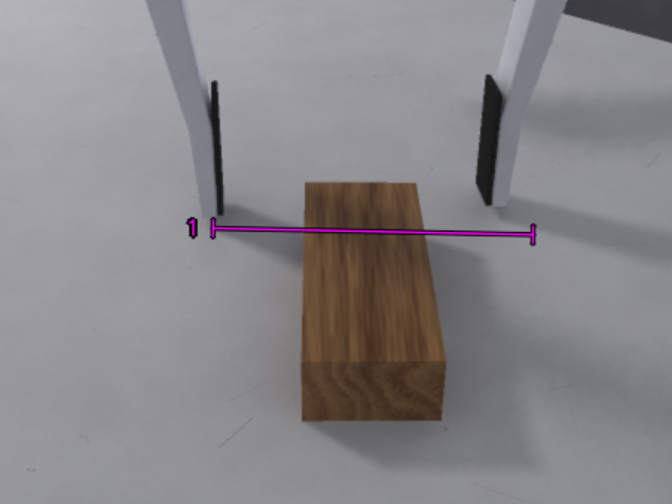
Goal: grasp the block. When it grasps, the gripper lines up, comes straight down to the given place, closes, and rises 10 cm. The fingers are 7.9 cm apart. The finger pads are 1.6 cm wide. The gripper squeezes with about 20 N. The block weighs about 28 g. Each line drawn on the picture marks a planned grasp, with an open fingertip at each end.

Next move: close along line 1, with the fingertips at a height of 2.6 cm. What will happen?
The fingers miss it, and close on air.
